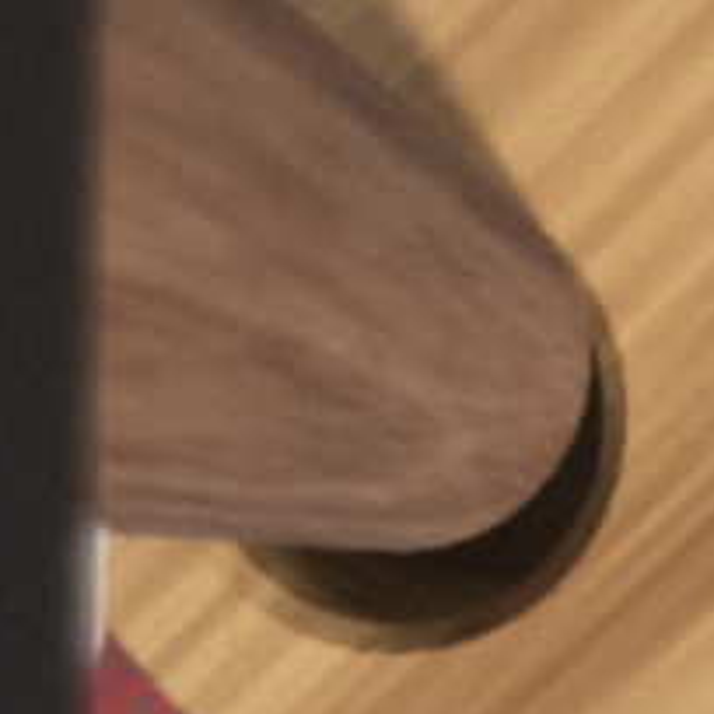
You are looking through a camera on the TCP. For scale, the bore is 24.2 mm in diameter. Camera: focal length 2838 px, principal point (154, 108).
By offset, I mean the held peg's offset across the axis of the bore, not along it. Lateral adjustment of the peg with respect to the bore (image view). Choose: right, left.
Left
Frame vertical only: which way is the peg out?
Toward the top
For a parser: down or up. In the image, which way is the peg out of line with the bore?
up
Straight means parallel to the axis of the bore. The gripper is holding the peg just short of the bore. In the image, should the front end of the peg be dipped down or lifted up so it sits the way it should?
up
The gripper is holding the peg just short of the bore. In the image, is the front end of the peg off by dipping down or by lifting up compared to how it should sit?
down
